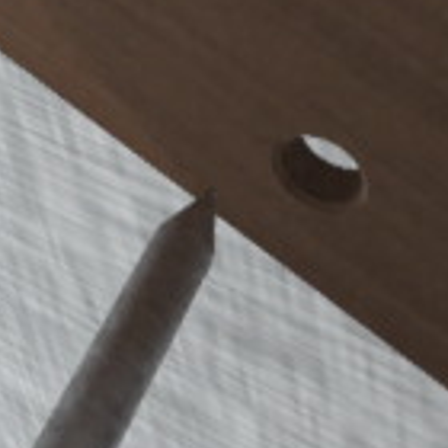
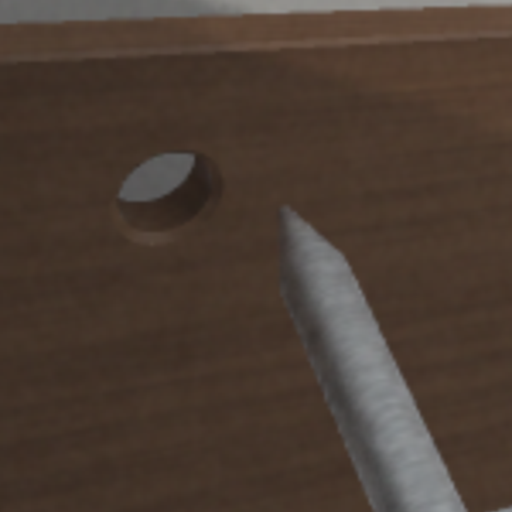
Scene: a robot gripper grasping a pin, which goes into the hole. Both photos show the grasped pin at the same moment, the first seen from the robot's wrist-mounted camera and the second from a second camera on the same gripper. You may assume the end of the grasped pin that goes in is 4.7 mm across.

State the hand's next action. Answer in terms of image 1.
Swing the pin's back end 8° farther from the camera, pivoting on its tip. Shift the pin 6 mm right and 1 mm closer to the camera. Then push it straight in.
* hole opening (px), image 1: (318, 175)
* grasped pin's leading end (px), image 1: (212, 192)
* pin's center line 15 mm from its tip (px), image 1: (147, 313)
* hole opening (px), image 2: (168, 197)
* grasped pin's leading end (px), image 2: (283, 209)
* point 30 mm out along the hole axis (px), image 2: (310, 461)
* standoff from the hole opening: 6 mm
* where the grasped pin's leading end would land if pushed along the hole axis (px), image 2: (254, 163)
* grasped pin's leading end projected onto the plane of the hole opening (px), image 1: (243, 141)
